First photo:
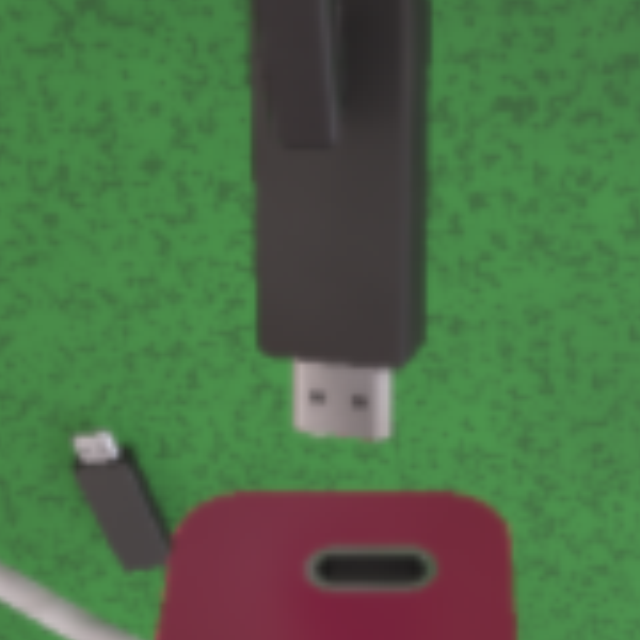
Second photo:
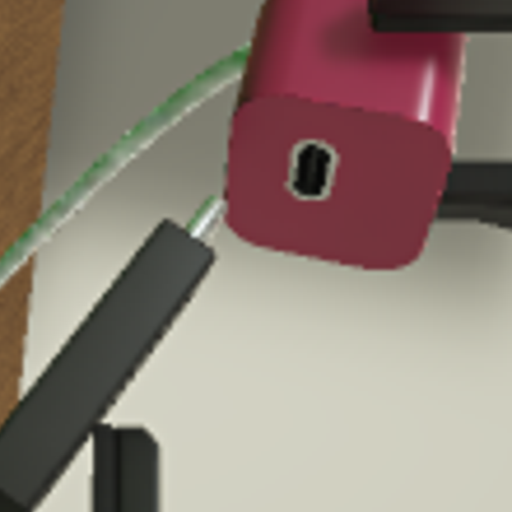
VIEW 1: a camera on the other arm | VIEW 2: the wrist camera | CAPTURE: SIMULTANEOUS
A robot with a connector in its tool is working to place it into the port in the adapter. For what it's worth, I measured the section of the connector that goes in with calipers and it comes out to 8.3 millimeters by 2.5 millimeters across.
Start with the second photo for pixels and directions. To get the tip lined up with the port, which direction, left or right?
Right
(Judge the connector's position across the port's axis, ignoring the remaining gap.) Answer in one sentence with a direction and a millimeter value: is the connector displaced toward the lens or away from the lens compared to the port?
It is displaced 3.0 mm away from the lens.
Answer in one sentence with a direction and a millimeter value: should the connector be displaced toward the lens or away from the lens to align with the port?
It should be displaced 3.0 mm toward the lens.
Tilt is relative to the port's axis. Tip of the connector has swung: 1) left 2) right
2
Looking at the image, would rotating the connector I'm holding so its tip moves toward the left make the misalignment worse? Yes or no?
No
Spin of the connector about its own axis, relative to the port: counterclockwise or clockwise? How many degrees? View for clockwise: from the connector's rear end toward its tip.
14° clockwise
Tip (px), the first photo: (342, 431)
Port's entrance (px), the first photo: (371, 568)
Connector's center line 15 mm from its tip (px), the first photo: (341, 255)
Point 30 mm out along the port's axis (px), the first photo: (360, 262)
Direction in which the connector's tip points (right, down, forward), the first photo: [-0.02, 0.92, 0.38]
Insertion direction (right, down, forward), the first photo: [0.00, 0.75, 0.66]
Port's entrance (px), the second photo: (311, 171)
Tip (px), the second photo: (212, 214)
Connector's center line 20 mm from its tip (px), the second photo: (109, 350)
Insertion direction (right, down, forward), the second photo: [0.26, -0.78, 0.57]
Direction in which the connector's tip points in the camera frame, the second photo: [0.56, -0.67, 0.50]
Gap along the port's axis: 6.4 mm
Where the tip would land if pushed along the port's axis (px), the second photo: (224, 168)
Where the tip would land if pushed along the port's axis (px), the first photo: (345, 487)
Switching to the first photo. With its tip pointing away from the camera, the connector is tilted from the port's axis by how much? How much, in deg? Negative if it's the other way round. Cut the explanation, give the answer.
-19
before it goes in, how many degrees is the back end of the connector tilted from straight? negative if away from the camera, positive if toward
-19°
